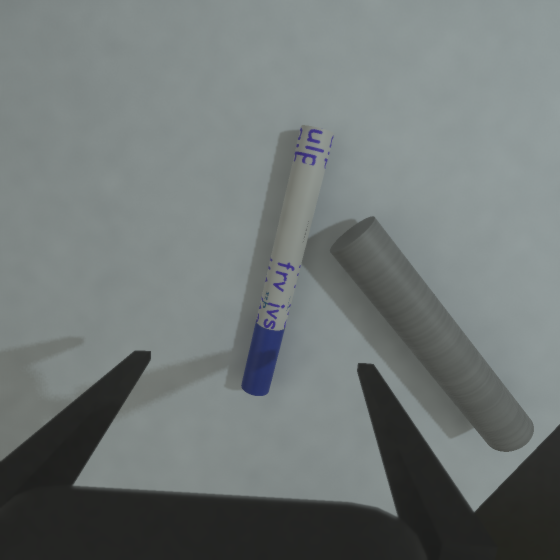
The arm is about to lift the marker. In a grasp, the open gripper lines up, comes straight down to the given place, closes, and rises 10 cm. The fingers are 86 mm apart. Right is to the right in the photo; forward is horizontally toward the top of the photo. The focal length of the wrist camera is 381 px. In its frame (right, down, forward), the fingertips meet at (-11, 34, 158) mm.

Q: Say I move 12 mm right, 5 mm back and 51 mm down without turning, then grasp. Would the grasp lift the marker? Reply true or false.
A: true

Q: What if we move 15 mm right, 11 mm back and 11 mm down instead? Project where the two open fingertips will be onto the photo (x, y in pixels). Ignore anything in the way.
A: (194, 367) and (385, 378)

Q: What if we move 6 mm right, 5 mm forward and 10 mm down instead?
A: (172, 334) and (368, 345)

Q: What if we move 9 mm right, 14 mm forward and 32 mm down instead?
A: (189, 298) and (366, 308)

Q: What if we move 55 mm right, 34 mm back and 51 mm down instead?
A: (284, 369) and (436, 378)
